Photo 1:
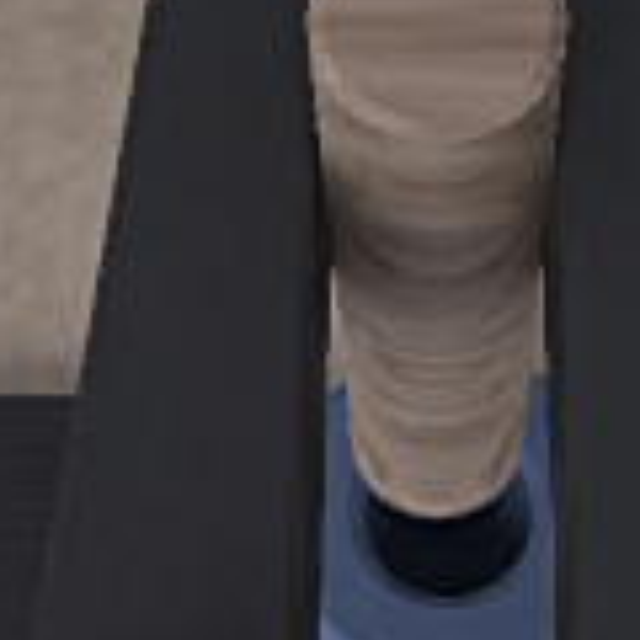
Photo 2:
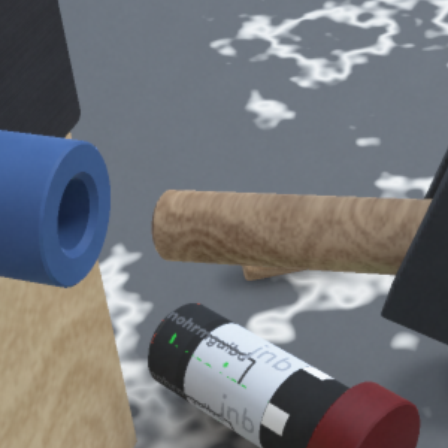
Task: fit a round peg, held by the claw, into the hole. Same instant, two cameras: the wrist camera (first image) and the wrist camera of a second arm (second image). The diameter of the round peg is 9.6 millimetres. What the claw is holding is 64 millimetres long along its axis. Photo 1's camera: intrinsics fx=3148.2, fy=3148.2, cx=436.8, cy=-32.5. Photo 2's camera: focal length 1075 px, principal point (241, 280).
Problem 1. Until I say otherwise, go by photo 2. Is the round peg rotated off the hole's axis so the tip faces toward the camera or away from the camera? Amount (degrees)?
away, 4°

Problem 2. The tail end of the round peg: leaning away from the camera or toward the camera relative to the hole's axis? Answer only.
toward
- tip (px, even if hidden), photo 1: (437, 433)
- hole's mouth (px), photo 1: (448, 509)
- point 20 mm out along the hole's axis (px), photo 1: (450, 386)
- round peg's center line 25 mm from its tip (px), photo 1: (437, 308)
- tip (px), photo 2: (165, 225)
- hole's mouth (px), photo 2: (78, 215)
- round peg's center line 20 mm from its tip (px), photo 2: (306, 232)
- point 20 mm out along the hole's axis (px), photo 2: (213, 235)
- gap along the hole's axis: 13 mm
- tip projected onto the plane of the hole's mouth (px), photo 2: (81, 212)
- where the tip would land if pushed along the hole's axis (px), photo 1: (436, 509)
